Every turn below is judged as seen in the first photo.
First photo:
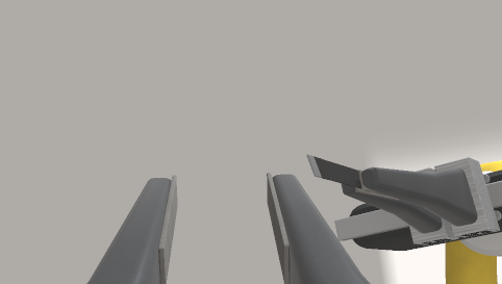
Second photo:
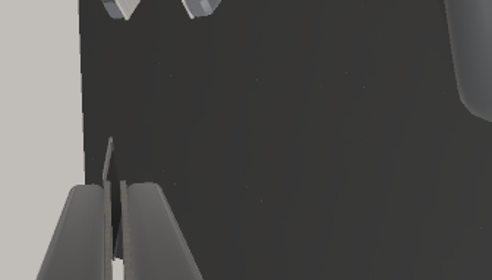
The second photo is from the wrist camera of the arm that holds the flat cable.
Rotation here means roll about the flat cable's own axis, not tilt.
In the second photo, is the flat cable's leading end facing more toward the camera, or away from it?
away
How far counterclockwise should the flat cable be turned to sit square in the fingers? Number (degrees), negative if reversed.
-12
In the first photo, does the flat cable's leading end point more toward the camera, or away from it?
toward
